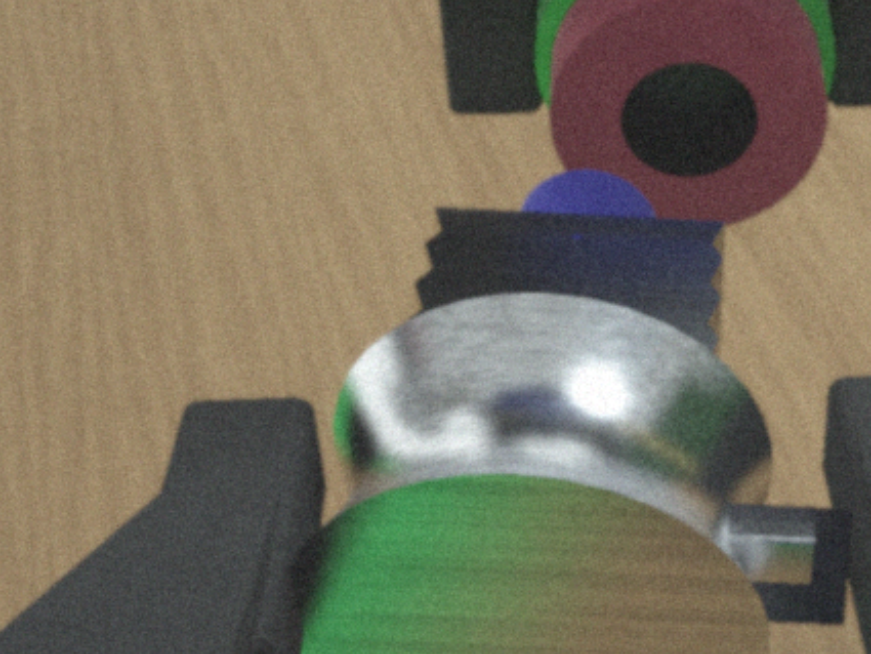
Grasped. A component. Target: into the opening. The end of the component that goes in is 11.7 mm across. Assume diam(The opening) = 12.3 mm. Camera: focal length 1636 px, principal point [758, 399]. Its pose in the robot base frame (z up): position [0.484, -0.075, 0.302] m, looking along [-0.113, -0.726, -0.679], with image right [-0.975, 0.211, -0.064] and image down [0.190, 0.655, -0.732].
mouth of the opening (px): [689, 121]
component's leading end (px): [589, 223]
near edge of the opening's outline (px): [689, 62]
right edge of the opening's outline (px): [758, 120]
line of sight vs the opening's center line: 34.6°
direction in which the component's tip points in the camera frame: [0.02, -0.70, 0.72]
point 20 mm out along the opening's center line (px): [697, 264]
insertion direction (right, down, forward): [-0.06, -0.70, 0.71]
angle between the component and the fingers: 10.7°
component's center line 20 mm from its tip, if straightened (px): [587, 387]
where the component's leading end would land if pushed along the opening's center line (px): [591, 140]

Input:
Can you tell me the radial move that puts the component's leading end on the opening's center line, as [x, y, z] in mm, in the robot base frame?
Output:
[-8.8, 1.4, 1.1]

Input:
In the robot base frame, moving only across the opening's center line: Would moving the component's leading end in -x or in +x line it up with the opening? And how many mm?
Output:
8.8 mm -x

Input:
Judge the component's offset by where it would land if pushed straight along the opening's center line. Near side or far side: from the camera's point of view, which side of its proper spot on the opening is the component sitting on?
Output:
Far side

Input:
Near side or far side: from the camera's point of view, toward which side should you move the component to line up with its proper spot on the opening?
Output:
Near side

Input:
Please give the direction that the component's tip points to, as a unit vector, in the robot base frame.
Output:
[-0.23, -0.97, 0.02]

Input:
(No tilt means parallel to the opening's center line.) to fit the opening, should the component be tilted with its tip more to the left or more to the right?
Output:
left

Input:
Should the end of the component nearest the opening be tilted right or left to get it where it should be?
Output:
left

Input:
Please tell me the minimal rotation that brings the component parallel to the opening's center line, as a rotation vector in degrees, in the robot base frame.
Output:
[0, 0, 5]
